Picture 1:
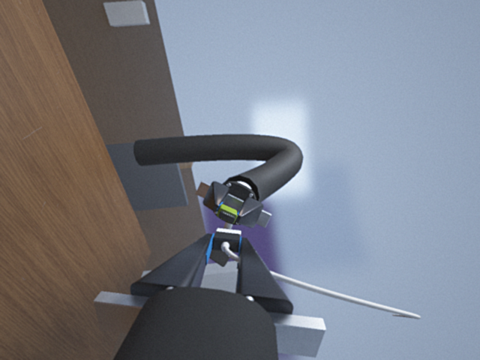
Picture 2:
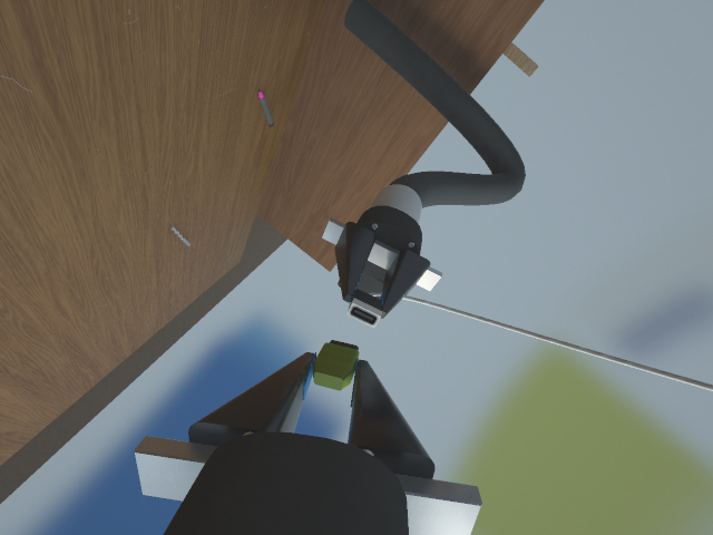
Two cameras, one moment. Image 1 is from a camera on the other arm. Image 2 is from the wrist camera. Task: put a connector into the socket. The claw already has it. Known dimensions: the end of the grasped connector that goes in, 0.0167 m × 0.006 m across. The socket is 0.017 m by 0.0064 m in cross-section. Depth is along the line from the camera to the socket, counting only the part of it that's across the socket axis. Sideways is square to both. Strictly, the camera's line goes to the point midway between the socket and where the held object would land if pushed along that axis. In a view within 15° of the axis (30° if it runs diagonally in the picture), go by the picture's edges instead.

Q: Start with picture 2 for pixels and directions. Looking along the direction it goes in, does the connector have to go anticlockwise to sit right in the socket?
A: No
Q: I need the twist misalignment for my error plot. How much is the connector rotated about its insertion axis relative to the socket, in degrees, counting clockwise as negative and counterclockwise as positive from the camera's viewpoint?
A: 19°
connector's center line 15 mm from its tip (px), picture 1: (227, 213)
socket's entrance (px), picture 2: (363, 315)
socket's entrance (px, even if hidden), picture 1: (228, 235)
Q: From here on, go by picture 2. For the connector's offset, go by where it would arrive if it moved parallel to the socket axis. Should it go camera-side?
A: Yes.
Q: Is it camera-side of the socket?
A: No.
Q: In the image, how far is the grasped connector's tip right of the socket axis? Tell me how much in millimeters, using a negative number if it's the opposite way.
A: -7.0
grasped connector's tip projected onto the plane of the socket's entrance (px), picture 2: (351, 321)
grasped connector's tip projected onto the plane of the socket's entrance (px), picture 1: (223, 225)
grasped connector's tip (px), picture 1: (226, 217)
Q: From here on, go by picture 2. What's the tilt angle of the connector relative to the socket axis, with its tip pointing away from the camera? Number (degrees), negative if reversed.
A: -2
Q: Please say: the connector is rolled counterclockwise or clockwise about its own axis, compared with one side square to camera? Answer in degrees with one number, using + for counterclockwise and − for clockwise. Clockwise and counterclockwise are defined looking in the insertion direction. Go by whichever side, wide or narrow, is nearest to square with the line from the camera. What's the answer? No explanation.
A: 15
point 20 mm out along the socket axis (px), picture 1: (230, 228)
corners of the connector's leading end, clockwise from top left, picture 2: (330, 339), (359, 345), (357, 354), (329, 347)
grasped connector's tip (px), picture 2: (344, 346)
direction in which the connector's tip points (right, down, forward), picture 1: [0.06, 0.12, -0.99]
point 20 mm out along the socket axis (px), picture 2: (360, 332)
